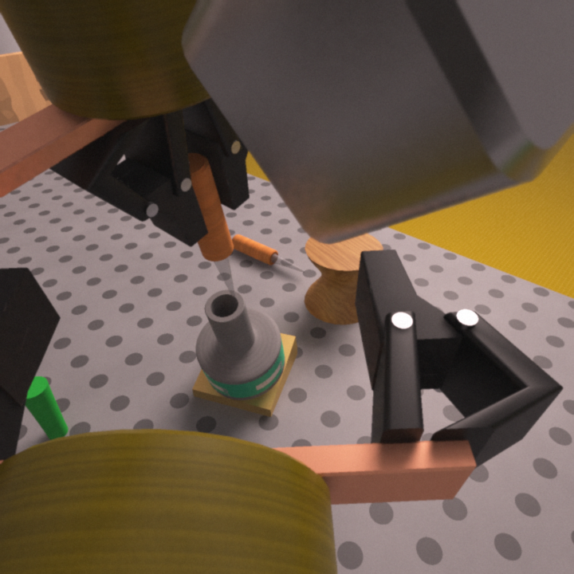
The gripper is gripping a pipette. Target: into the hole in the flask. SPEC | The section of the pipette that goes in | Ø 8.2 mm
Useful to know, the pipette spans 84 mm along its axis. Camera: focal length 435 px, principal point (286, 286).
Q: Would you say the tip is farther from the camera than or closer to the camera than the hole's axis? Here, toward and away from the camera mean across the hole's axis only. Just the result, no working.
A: Closer
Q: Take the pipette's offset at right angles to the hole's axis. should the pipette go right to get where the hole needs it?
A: no
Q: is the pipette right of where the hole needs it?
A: yes
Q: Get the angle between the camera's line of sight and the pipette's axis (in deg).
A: 38
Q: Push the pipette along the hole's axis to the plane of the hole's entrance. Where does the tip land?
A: (237, 306)
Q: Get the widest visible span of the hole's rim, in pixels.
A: 28
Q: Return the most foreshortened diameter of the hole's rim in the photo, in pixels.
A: 22
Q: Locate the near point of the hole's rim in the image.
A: (228, 316)
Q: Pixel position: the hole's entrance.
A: (224, 305)
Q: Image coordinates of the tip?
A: (233, 295)
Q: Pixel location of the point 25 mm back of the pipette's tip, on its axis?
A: (223, 265)
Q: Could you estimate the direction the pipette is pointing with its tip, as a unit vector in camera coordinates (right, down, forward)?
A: [0.10, 0.60, 0.79]
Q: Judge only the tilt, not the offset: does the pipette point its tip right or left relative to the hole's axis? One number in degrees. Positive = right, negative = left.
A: 0
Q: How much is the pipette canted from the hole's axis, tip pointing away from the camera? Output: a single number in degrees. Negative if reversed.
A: 0
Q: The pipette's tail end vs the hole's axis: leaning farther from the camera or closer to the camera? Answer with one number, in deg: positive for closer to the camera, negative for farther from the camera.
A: 0
